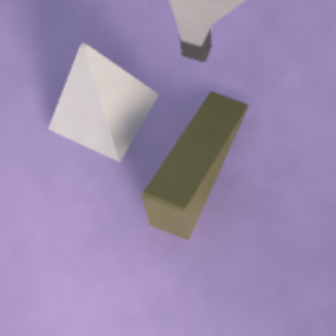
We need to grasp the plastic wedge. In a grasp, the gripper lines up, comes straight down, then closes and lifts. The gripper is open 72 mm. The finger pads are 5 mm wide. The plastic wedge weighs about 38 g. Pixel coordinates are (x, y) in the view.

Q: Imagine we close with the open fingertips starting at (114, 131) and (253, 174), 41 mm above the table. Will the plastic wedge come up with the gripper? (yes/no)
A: no
